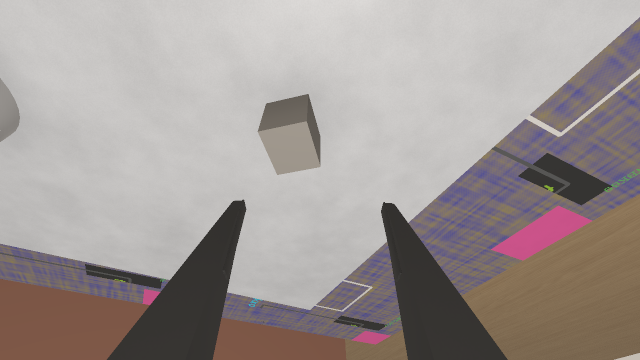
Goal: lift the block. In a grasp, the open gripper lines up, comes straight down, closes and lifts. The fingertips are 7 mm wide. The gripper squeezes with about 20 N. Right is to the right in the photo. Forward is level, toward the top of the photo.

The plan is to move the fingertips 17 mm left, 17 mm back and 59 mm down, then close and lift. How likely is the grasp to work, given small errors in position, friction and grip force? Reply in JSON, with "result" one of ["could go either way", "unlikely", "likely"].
{"result": "could go either way"}
